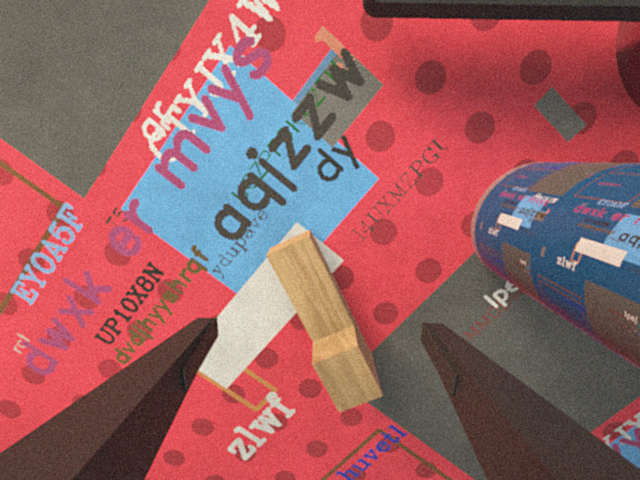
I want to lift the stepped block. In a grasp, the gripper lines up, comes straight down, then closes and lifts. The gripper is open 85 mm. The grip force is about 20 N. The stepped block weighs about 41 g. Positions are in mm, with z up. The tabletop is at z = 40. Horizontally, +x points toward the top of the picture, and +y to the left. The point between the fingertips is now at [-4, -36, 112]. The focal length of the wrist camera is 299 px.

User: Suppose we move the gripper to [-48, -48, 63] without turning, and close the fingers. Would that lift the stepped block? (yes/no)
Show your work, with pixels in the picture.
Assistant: Open fingertips: [270, 346] and [409, 350]
Their height above the table: 23 mm
Way in: clear.
The fingers overlap it by 15 mm from their tips.
Width at the pads: 33 mm
Once gripped, the pads press on it about 15° from head-on.
Weight: about 41 g
Center of mass: [331, 328], 10 mm horizontally from the middle of where it's gripped
The pads can hold that.
Answer: yes

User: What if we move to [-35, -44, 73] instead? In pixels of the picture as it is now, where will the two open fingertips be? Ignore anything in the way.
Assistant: [259, 339] and [409, 342]

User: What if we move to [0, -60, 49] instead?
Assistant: [291, 265] and [428, 268]
